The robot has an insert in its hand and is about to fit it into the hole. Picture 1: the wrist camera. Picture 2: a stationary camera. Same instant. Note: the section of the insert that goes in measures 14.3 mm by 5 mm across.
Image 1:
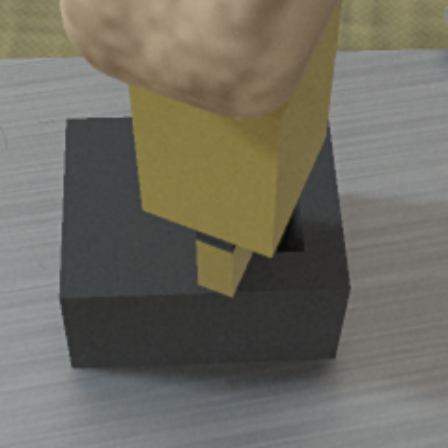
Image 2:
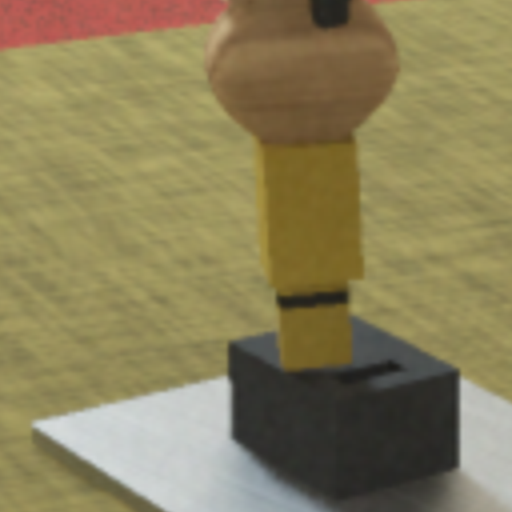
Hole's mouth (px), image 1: (278, 205)
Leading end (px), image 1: (235, 250)
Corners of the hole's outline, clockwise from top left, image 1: (252, 161), (295, 160), (304, 251), (260, 253)
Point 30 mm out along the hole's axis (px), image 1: (292, 74)
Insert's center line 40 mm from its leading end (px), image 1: (237, 77)
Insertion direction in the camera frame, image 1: [-0.03, 0.61, 0.79]
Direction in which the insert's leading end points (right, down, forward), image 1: [0.00, 0.58, 0.82]
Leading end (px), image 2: (316, 363)
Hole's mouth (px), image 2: (367, 372)
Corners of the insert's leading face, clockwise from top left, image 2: (281, 362), (347, 356), (351, 364), (284, 370)
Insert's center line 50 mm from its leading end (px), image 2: (304, 128)
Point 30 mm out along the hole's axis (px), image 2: (368, 232)
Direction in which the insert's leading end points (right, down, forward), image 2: [0.05, 0.96, 0.29]
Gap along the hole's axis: 0.16 cm
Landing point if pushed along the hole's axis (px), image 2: (316, 370)
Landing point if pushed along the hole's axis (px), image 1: (235, 256)

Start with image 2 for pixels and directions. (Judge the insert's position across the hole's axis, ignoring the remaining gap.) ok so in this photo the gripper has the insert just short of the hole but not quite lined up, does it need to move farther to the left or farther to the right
farther to the right

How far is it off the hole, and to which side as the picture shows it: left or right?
10.5 mm to the left

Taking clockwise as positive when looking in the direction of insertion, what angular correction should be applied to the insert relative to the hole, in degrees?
-26°

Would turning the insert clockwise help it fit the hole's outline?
No.

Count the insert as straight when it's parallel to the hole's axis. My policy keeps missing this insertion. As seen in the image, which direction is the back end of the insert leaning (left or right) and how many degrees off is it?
Left, 3 degrees

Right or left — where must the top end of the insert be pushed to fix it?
It must be pushed to the right.

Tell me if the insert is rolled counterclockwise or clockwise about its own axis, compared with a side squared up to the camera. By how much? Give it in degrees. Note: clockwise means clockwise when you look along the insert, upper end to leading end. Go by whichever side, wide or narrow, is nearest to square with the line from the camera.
Counterclockwise, 7 degrees

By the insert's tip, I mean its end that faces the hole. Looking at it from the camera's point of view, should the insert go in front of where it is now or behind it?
front

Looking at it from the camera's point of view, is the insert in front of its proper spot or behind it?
behind
